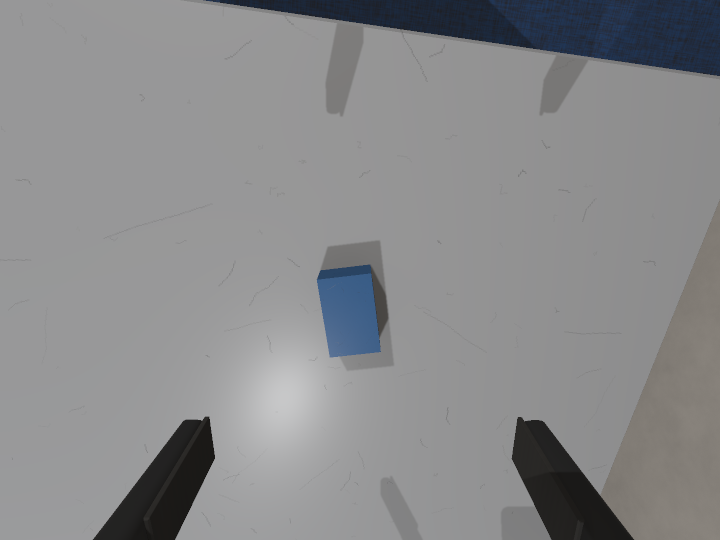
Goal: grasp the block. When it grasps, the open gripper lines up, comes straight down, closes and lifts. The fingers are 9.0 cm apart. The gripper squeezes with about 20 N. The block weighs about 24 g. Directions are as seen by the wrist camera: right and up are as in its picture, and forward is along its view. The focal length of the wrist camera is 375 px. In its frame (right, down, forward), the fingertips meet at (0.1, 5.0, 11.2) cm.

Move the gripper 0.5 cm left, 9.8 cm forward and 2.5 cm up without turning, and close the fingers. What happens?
The fingers miss it, and close on air.

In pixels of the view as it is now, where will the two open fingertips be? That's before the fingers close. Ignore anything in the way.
(272, 314) and (432, 314)
